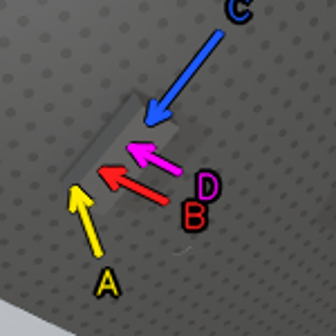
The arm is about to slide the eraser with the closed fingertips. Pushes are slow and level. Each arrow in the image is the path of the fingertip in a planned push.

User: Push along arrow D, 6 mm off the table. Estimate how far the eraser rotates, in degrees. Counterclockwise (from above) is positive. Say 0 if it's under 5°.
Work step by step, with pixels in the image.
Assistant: The push goes from [178, 172] to [132, 147].
In the image, it goes mostly left.
The center of mass is at [119, 156].
The push's line passes above the center of mass.
Pushing left, above the center of mass, turns it counterclockwise.
Answer: 29
